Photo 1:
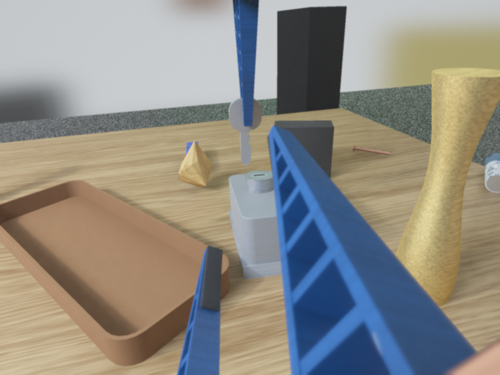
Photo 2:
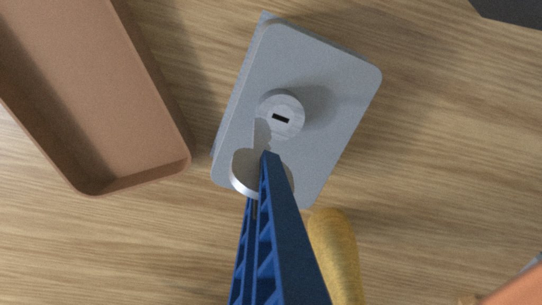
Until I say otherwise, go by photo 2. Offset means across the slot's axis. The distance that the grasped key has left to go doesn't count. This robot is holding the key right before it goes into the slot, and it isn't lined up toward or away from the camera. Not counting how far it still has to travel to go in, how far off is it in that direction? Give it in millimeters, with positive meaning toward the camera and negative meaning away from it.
+5 mm
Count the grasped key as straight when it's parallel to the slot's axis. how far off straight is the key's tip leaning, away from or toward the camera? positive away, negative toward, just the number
-7.5°
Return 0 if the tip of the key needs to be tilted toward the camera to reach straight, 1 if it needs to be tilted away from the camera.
1
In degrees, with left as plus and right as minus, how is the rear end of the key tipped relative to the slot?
+4.6°
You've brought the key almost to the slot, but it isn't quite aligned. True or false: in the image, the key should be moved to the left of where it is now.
False
